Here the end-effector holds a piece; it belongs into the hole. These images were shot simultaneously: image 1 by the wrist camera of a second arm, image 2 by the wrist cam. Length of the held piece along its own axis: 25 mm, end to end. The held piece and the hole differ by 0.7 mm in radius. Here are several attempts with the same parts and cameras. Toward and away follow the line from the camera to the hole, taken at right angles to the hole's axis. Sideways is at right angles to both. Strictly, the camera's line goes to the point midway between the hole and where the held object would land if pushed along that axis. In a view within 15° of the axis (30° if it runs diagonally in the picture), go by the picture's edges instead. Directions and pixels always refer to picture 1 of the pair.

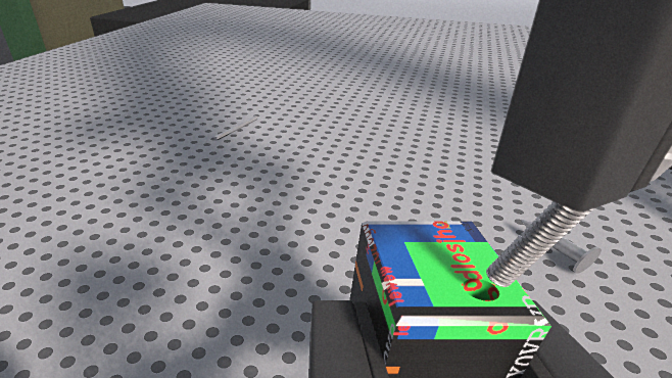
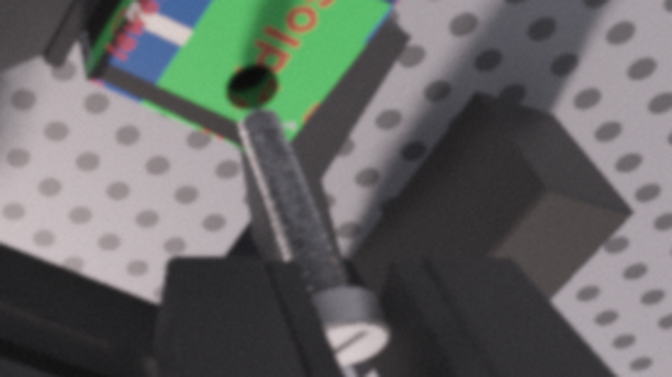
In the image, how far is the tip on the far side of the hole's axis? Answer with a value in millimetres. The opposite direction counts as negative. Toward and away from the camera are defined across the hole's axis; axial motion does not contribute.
-0.8
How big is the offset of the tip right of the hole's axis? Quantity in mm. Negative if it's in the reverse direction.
1.4
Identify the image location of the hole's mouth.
(481, 289)
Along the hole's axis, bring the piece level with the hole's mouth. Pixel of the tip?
(489, 295)
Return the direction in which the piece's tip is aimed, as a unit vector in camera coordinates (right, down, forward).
[-0.20, 0.63, 0.75]

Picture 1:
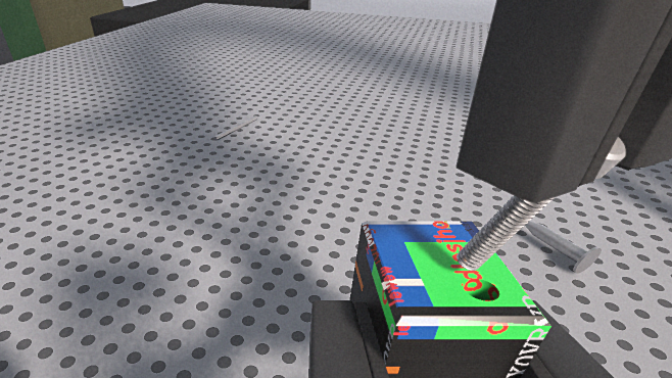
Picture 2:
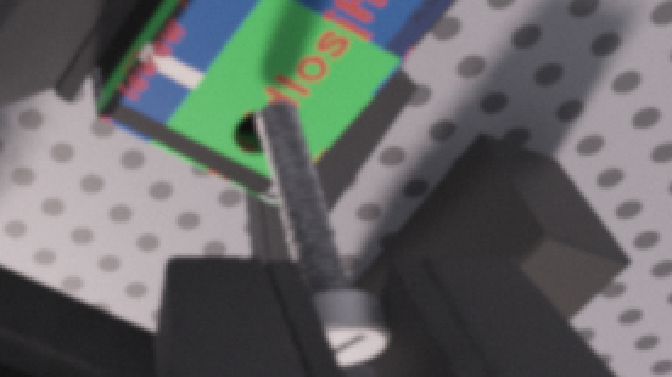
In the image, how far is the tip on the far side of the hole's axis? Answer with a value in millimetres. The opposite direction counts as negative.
2.3
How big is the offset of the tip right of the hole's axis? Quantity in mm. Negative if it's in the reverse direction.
-3.3
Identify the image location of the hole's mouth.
(481, 289)
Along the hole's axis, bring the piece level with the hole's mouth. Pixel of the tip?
(462, 274)
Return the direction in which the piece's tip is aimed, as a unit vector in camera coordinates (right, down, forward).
[-0.20, 0.58, 0.79]

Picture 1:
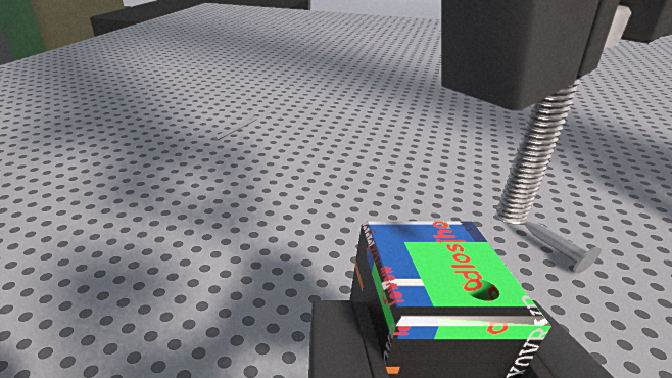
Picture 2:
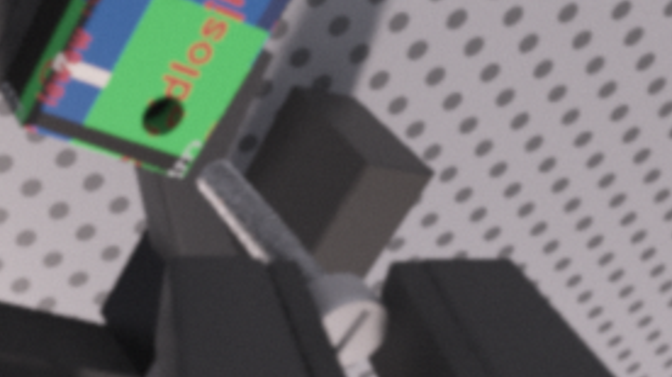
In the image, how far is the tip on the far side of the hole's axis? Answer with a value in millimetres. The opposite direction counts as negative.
0.1
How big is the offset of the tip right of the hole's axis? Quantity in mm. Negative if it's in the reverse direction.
-0.1
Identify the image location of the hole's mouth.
(481, 289)
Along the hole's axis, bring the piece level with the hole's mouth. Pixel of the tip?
(480, 289)
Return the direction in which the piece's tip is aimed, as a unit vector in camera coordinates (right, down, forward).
[0.04, 0.80, 0.59]

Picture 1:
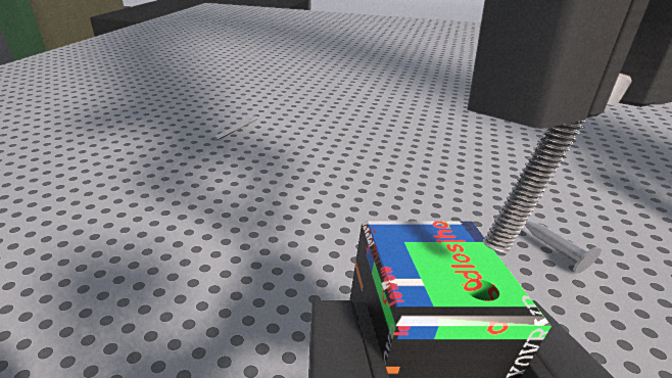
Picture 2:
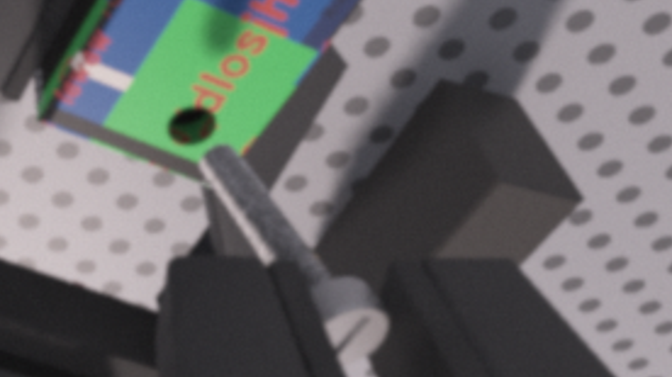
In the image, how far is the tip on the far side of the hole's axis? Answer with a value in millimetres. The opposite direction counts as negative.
1.6
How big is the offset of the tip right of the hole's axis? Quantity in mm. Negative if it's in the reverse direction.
-0.4
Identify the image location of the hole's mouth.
(481, 289)
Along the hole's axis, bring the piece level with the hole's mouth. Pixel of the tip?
(480, 283)
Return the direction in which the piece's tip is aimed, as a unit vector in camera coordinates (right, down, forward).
[-0.21, 0.84, 0.51]

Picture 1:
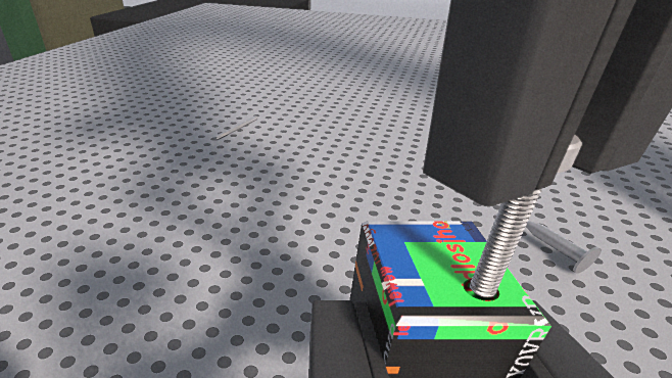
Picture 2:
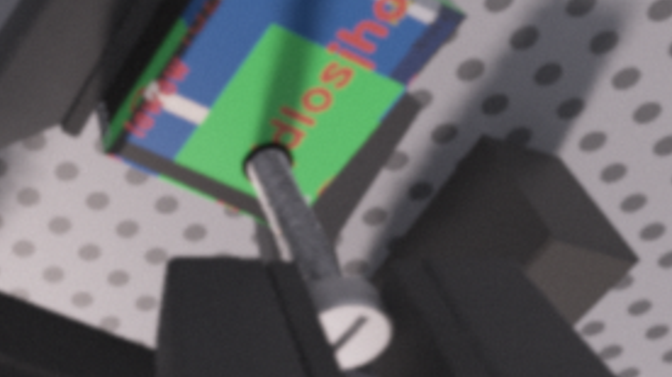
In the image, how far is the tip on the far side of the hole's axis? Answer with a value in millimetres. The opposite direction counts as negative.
-0.1
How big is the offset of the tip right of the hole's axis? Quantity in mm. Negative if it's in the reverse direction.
0.2
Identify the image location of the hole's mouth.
(481, 289)
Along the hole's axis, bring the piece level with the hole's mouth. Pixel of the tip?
(482, 290)
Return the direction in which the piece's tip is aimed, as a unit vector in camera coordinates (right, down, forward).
[0.00, 0.80, 0.60]

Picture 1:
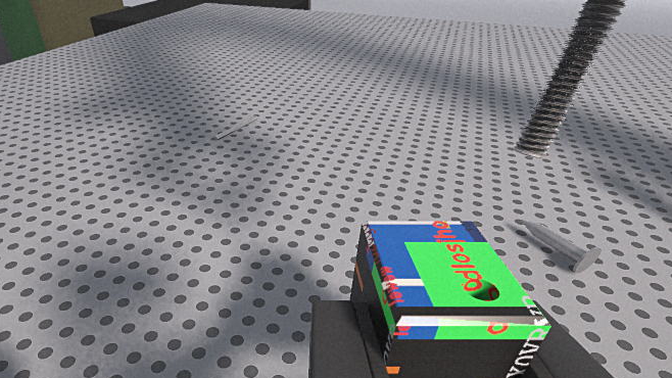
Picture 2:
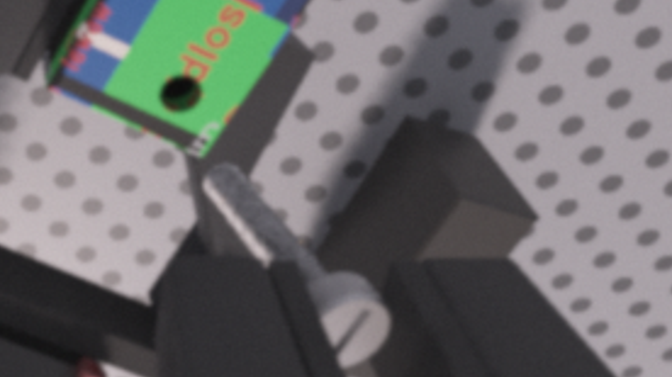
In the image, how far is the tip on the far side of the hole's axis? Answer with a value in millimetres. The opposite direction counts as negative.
0.6
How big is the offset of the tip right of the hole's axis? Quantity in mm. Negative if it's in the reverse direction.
-1.0
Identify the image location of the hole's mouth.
(481, 289)
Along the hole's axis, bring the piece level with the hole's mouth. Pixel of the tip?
(475, 285)
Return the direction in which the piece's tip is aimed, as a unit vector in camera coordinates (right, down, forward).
[-0.17, 0.84, 0.51]
